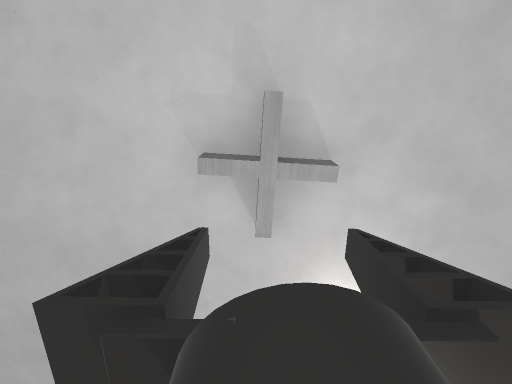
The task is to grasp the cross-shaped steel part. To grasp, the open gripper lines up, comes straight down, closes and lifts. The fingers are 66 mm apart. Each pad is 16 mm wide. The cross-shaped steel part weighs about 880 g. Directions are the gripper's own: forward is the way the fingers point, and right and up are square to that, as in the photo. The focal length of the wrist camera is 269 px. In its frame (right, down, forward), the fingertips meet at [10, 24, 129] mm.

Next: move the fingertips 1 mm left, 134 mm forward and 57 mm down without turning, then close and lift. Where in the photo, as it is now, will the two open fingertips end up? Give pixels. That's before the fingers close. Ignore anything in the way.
[233, 229] and [298, 230]

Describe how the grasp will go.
It swings in the fingers, since they grip too far from its center of mass.

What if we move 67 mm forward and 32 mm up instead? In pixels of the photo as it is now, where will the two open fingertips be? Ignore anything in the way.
[224, 153] and [320, 154]

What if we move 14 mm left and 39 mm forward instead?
[197, 211] and [303, 212]

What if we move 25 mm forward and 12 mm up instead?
[216, 200] and [334, 201]

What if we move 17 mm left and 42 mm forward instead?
[193, 209] and [297, 210]

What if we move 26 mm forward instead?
[216, 220] and [332, 221]

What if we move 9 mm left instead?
[190, 241] and [327, 243]

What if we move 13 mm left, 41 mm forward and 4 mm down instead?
[200, 216] and [305, 217]
